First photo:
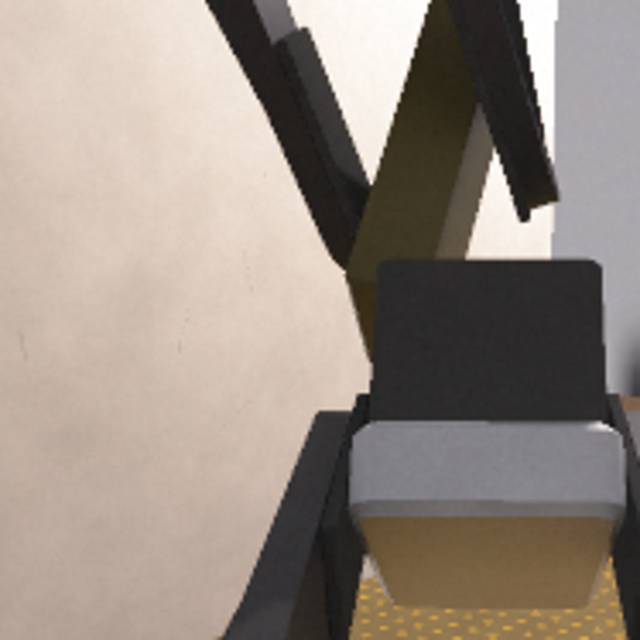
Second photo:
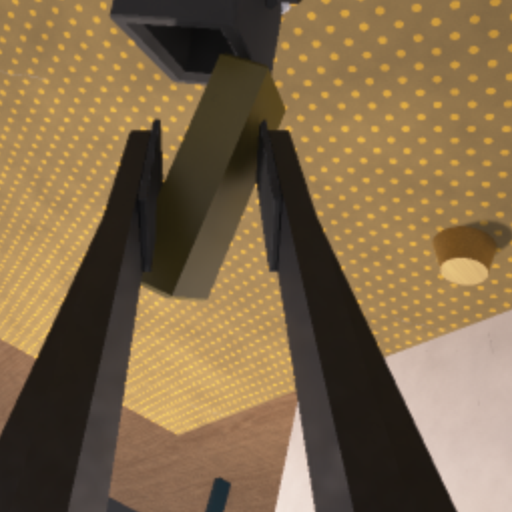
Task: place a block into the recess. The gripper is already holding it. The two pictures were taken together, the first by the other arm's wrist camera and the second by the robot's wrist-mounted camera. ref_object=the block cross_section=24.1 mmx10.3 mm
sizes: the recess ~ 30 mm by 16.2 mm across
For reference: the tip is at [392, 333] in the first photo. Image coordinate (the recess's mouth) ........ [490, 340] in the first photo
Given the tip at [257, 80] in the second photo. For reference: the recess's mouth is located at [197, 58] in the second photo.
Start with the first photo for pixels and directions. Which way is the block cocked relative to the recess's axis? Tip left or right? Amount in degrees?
12 deg left
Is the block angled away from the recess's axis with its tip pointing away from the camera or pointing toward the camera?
Away
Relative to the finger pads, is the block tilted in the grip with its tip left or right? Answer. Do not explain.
Left
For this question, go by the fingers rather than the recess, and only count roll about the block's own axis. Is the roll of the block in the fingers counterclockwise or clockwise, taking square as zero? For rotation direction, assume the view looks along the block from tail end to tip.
Counterclockwise
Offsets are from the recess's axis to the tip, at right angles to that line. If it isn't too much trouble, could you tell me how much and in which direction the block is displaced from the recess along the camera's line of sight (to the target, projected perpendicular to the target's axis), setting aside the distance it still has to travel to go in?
4.0 mm away from the camera
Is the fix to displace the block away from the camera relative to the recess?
No
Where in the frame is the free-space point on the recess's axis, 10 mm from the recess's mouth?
[490, 274]
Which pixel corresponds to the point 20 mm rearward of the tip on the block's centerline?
[428, 207]
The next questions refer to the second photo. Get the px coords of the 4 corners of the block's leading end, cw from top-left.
[226, 53], [266, 65], [283, 104], [249, 93]
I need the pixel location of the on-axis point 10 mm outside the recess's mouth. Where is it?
[188, 102]
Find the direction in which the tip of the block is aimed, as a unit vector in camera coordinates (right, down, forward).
[0.39, -0.91, 0.15]
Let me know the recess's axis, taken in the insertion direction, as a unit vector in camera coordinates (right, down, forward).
[0.18, -0.97, 0.18]
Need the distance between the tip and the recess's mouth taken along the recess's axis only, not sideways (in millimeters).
2.7
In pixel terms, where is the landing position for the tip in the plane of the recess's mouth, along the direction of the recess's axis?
[259, 68]
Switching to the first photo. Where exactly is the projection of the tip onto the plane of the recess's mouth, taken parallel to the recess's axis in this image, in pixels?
[391, 351]
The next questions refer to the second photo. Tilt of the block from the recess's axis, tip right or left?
Right
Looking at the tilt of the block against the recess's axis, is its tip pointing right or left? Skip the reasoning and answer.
Right
